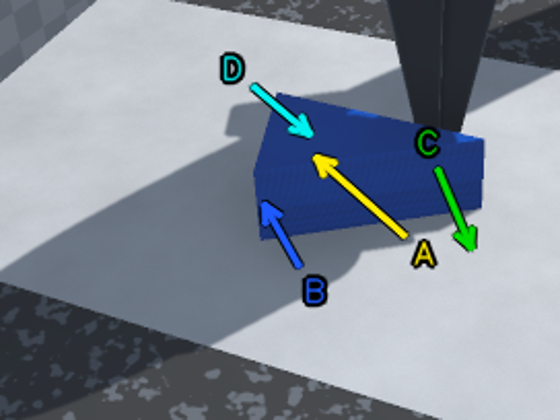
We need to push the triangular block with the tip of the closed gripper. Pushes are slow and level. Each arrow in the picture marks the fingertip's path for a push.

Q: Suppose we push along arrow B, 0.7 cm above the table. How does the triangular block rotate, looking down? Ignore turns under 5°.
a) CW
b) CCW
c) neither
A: a
